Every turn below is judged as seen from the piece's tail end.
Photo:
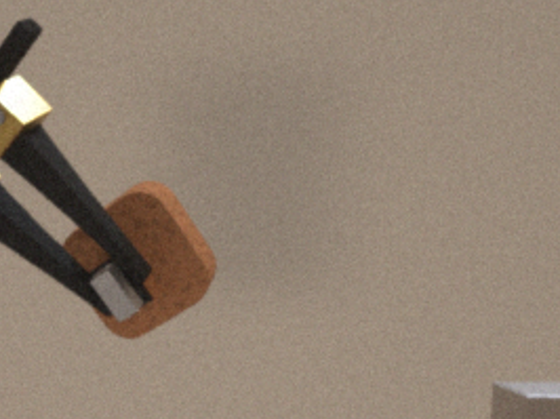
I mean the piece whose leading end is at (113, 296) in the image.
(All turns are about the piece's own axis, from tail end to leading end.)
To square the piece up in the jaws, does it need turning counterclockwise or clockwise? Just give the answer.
clockwise

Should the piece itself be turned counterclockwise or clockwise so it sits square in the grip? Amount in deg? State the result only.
12 deg clockwise
